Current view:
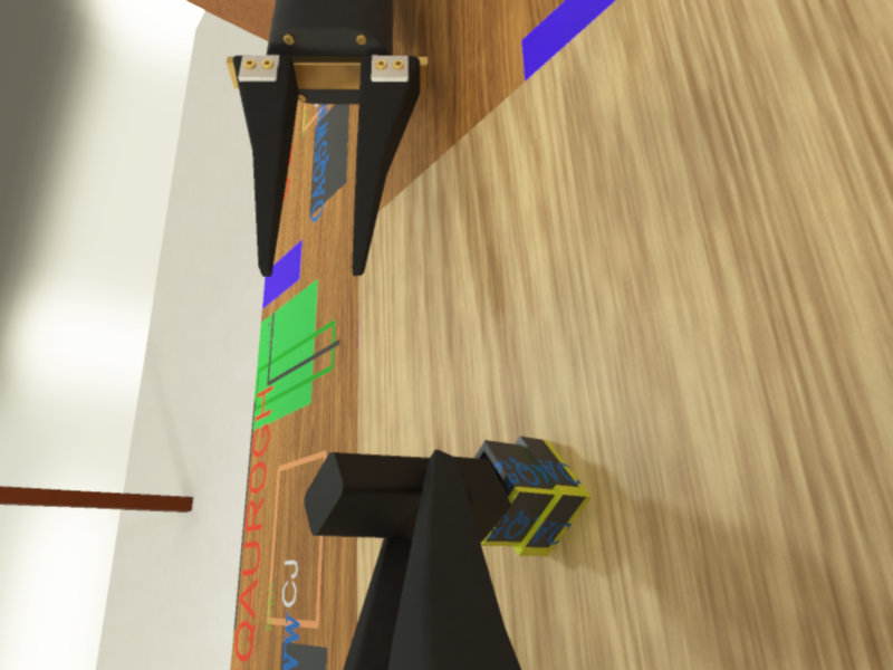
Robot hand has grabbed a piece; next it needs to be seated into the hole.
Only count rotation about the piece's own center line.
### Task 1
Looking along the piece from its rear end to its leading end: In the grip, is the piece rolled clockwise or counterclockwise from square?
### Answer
Clockwise
